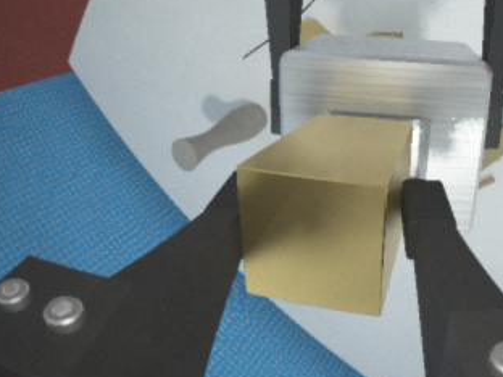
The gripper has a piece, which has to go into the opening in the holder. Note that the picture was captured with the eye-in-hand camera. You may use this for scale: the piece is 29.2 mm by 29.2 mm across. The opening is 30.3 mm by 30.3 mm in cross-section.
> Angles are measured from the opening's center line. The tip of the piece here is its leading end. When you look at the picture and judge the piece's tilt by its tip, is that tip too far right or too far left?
The tip is too far right.
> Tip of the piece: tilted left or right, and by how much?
Right by 6.5°
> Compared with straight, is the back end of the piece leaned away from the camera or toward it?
Toward the camera
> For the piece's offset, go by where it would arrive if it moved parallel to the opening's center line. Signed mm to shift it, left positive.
-4 mm
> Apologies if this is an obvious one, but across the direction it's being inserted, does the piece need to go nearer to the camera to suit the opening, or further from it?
further
